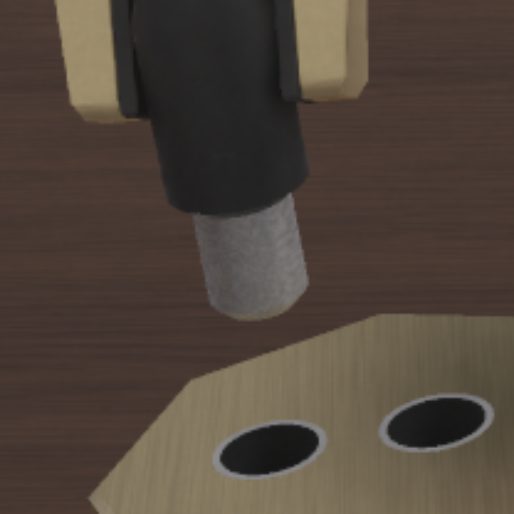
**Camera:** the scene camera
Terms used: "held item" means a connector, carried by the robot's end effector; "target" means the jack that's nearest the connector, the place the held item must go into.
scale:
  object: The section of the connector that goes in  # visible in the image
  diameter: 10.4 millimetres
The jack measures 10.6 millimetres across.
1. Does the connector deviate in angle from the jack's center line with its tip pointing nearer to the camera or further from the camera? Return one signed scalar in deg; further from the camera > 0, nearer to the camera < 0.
0

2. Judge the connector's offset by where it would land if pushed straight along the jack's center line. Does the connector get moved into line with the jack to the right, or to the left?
left

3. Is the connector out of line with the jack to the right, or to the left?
right
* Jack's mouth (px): (269, 449)
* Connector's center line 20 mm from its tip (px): (227, 129)
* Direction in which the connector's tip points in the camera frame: [0.15, 0.94, 0.30]
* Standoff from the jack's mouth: 16.5 mm
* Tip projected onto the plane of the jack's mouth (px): (289, 443)
